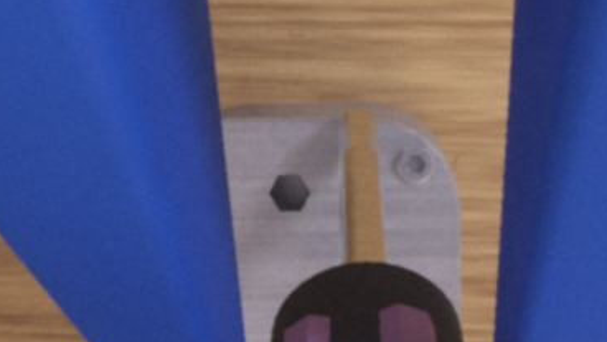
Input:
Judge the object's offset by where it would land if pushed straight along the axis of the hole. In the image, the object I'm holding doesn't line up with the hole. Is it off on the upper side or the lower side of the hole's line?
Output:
upper

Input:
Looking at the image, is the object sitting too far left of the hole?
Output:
No

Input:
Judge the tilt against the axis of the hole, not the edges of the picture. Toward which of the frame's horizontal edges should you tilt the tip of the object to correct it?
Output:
Toward the bottom edge

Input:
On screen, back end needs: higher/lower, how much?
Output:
Higher, 20°

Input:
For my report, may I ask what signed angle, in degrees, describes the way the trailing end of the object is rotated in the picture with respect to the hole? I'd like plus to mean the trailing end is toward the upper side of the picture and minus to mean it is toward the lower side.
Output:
-20°

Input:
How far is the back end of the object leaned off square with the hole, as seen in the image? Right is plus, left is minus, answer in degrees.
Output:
2°

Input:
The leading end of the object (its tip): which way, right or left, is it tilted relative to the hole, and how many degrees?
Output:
Left, 2°

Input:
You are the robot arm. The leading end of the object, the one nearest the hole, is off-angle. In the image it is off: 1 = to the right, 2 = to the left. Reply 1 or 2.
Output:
2
